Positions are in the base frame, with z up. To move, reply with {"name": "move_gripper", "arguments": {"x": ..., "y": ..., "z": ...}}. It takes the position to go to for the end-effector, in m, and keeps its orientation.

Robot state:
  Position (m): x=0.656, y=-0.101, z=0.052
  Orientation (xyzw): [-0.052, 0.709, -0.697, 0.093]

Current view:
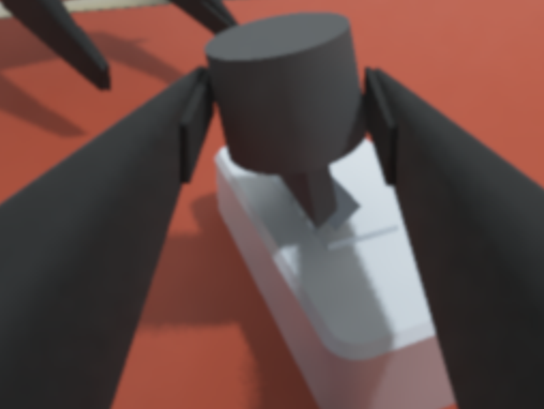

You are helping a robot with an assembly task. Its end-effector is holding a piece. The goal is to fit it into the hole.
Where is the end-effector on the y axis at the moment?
-0.101
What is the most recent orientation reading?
[-0.052, 0.709, -0.697, 0.093]
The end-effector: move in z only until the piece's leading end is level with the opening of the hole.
{"name": "move_gripper", "arguments": {"x": 0.656, "y": -0.101, "z": 0.050}}
